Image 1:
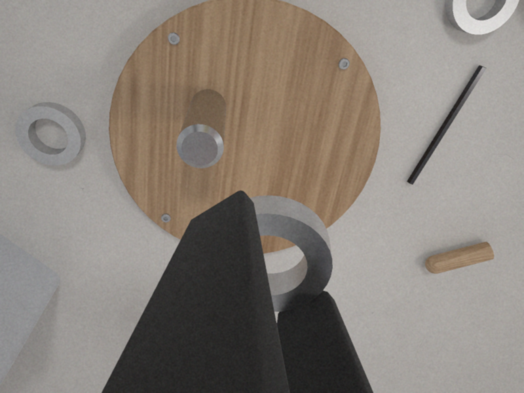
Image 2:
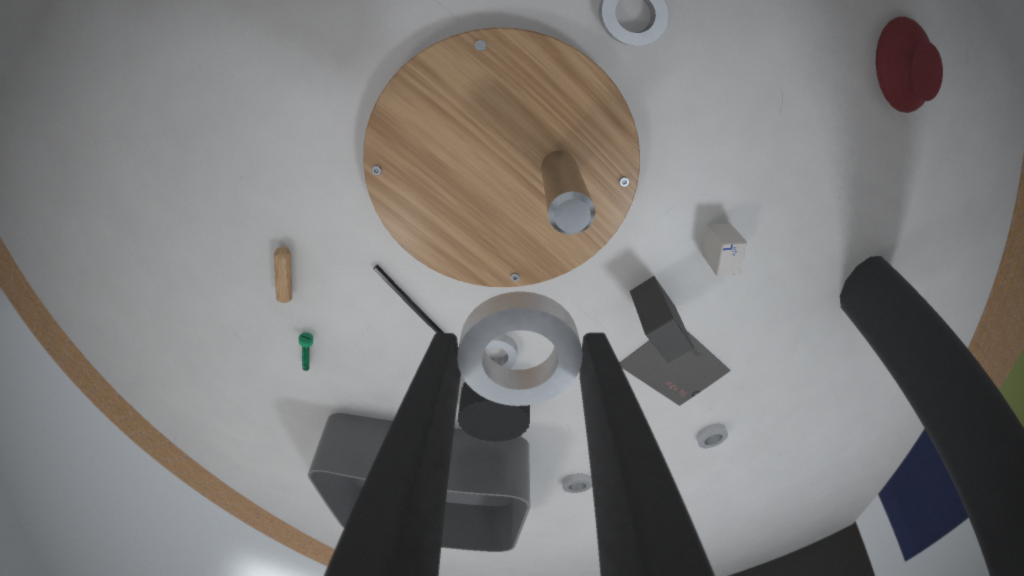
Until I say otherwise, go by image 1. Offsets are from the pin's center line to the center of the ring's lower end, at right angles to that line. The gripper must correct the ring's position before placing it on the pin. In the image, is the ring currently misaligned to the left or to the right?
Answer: To the right
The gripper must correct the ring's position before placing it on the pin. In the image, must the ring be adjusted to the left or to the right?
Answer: To the left
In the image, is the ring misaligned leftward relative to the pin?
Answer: No
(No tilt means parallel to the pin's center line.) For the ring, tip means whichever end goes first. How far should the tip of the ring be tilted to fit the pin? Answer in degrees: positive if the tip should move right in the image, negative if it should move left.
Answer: -7°
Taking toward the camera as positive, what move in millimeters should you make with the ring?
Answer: 6.5 mm
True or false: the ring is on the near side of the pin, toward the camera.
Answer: False
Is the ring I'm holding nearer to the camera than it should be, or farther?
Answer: It's farther than it should be.
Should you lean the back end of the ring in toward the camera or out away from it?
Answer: toward
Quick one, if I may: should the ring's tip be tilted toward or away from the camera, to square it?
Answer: Away
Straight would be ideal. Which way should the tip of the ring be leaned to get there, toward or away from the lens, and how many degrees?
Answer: Away from the lens, 3°
